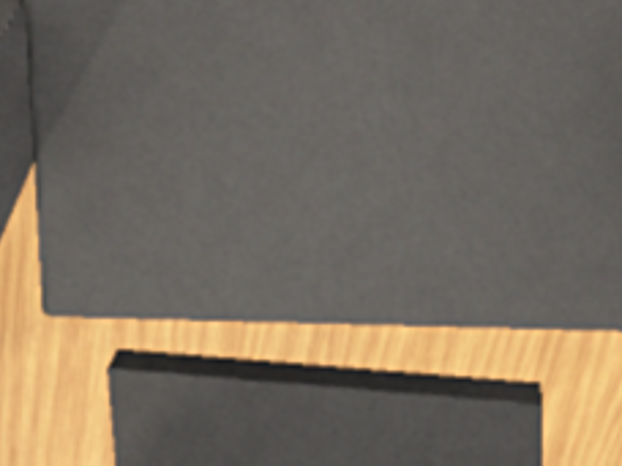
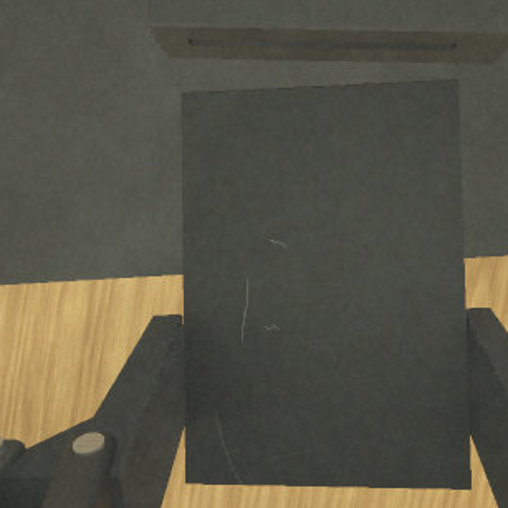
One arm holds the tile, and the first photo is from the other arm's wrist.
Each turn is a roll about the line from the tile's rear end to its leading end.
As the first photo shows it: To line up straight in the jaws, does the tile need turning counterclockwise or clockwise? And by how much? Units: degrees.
7 deg counterclockwise
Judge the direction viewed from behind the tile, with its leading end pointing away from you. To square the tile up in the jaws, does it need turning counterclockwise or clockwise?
clockwise
